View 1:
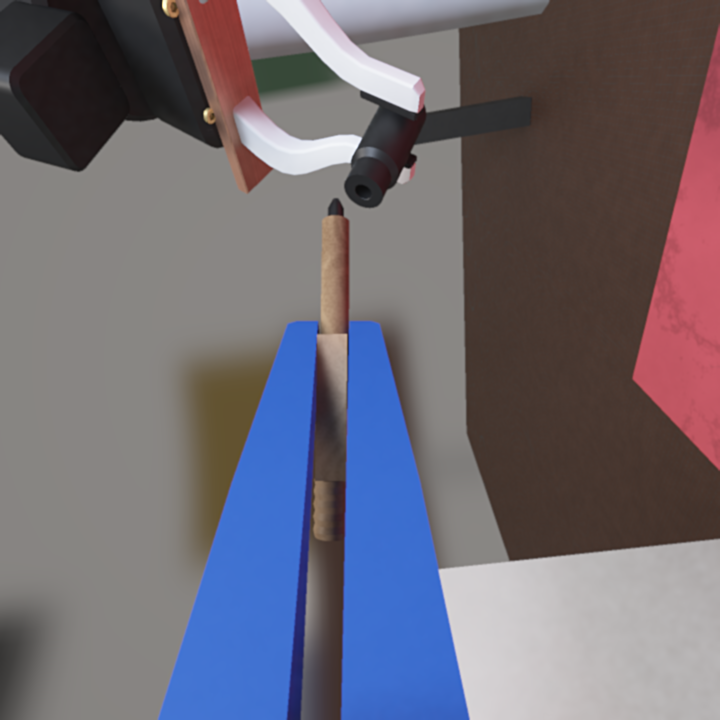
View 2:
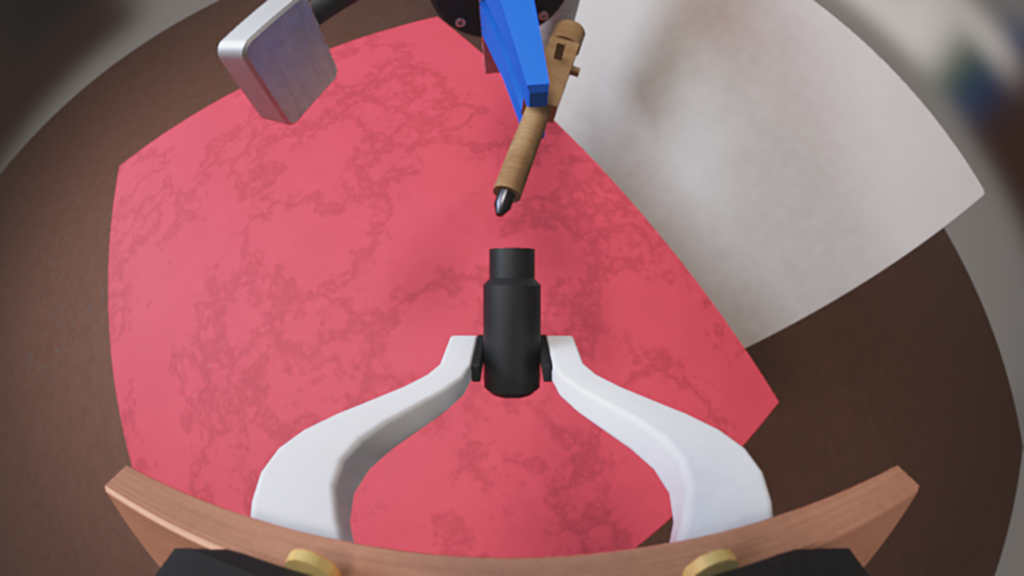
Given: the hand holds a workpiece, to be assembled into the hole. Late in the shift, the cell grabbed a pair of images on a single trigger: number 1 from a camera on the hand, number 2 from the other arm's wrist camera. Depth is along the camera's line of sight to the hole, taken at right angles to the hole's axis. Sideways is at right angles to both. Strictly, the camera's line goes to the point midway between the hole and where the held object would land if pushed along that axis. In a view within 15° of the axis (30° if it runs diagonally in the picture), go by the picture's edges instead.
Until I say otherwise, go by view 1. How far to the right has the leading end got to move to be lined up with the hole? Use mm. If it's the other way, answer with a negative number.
5.4

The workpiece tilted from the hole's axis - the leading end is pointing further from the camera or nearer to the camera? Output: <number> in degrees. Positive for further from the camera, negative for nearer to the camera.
-9

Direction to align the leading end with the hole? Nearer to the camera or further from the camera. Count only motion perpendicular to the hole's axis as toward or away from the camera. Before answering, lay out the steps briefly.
View 1: leading end at (336, 199), hole at (363, 192)
View 2: leading end at (499, 215), hole at (511, 249)
Let g be the gap along the axis, d the offset away from view 1's camera, and s the offset to the right in view 1
s ≈ -5.4 mm
In view 1 it looks 4.9 mm out along the axis: 0.75 g + 0.67 d + 0.02 s = 4.9
In view 2 it looks -3.0 mm across the axis (right is positive): 0.93 d + 0.37 s = -3.0
Solving: g = 7.6 mm, d = -1.1 mm
=> Further

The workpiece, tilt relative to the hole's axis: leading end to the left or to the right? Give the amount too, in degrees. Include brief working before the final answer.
Leading end at (336, 199)
50 mm back along its center line: (334, 392)
If it were straight, that would be at (248, 364)
The difference has a component of 92.0 px to the right
At about 4.35 px/mm, that's 92.0 / 4.35 = 21.1 mm
Its rear end leans asin(21.1 / 50) = 25° that way, so its leading end points to the left
=> 25° left
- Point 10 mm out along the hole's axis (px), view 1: (349, 218)
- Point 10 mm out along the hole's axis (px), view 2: (511, 208)
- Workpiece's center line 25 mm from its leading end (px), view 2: (527, 138)
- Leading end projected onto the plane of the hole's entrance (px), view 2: (498, 247)
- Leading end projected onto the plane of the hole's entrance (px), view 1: (347, 178)

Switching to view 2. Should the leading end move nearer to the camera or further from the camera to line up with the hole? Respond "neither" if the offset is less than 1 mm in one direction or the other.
Further

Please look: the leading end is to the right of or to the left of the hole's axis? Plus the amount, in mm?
3.1 mm left

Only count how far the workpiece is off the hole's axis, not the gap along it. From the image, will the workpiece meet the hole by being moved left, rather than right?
No
